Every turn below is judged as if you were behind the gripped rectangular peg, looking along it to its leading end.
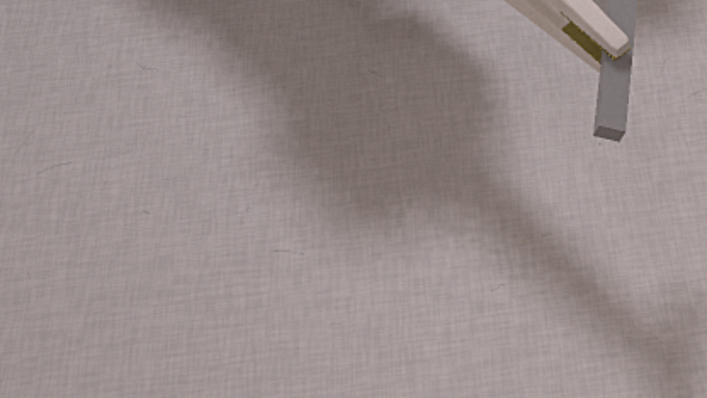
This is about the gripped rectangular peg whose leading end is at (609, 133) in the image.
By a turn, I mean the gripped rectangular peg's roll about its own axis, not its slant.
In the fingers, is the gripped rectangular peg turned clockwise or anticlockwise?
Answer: anticlockwise
